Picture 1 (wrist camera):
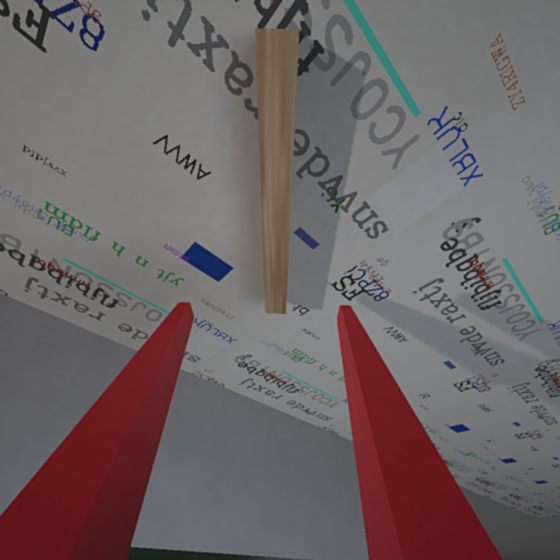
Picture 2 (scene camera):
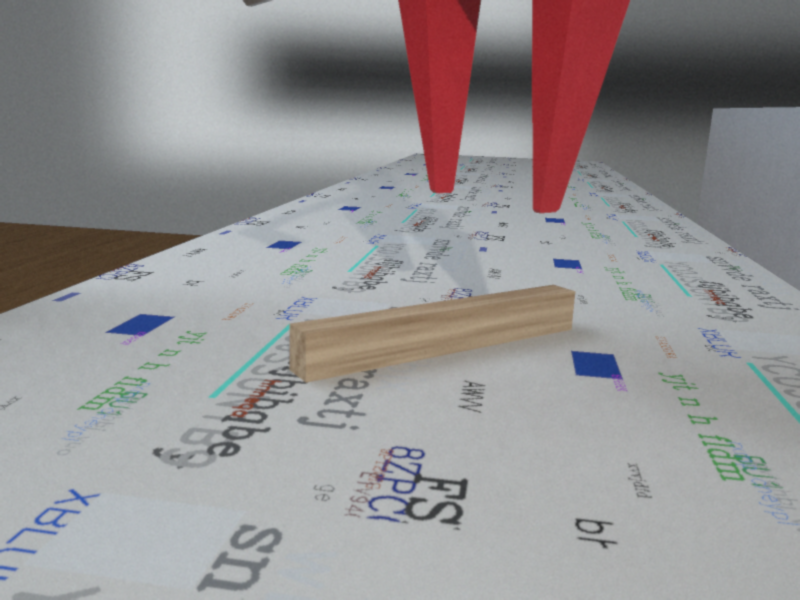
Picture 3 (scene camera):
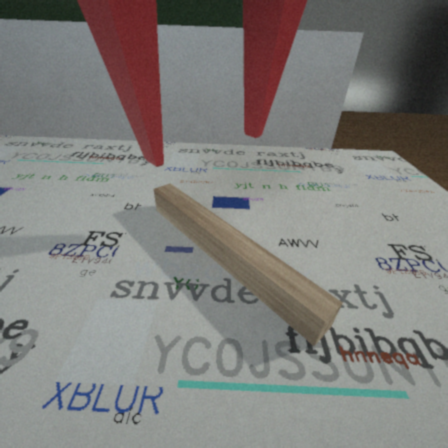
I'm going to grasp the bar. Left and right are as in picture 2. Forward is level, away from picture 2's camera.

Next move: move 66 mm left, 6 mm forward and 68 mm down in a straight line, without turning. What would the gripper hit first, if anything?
The bar
